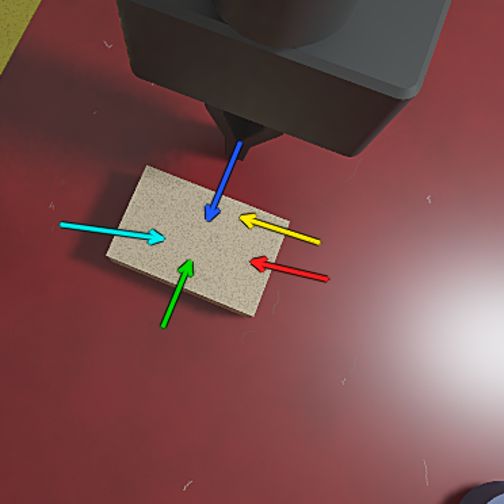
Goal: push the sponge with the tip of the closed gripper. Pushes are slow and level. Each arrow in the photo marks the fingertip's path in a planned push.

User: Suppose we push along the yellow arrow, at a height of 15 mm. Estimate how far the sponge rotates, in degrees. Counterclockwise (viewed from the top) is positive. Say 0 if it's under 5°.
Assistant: 12
